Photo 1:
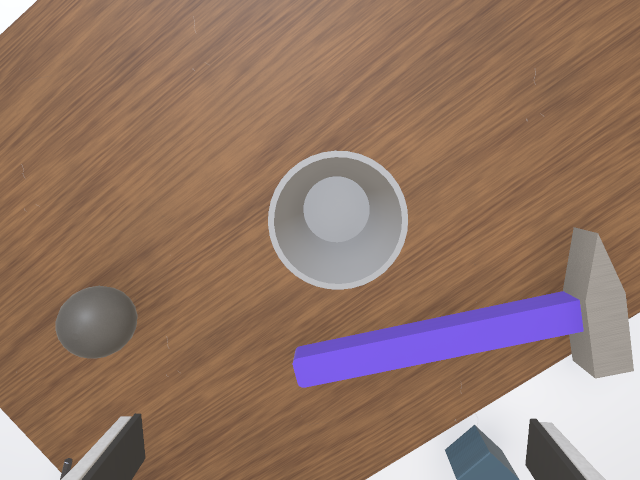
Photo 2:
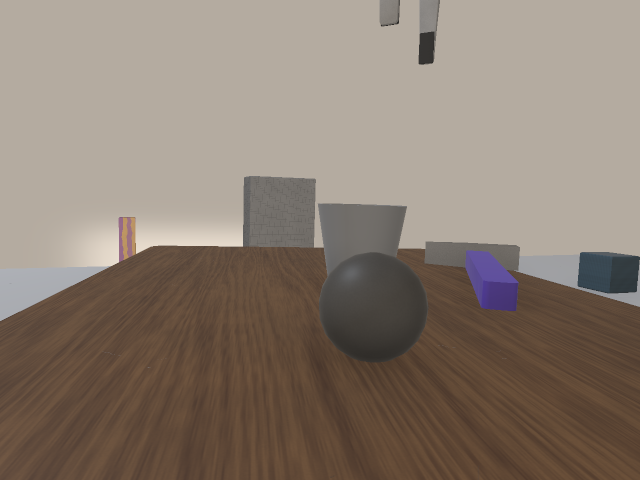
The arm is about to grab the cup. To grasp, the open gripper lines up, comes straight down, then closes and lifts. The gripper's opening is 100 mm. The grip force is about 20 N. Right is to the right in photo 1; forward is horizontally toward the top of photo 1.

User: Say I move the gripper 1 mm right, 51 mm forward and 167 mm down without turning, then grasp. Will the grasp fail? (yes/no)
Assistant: no

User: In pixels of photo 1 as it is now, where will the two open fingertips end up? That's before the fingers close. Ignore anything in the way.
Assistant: (258, 197) and (411, 196)

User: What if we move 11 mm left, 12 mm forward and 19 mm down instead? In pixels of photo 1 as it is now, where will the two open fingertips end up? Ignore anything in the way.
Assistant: (136, 359) and (464, 362)

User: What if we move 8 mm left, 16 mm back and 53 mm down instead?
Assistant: (190, 382) and (439, 385)

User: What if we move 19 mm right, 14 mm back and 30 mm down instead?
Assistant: (242, 414) and (535, 418)

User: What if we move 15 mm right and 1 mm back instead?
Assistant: (201, 440) and (586, 446)

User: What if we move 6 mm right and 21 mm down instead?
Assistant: (193, 391) and (512, 394)

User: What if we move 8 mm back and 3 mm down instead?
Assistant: (151, 455) and (518, 461)
